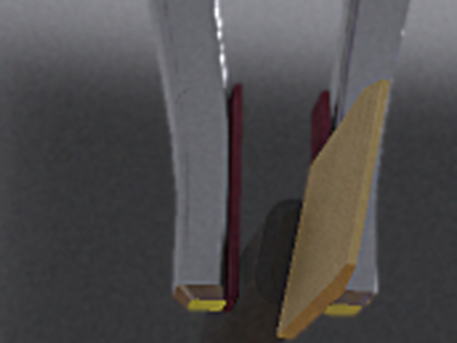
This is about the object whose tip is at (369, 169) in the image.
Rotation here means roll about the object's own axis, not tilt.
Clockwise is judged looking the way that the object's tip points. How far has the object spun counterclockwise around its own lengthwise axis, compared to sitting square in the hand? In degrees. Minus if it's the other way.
10
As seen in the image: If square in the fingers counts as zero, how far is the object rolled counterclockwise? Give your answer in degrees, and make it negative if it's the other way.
-10
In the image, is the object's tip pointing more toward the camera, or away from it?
toward
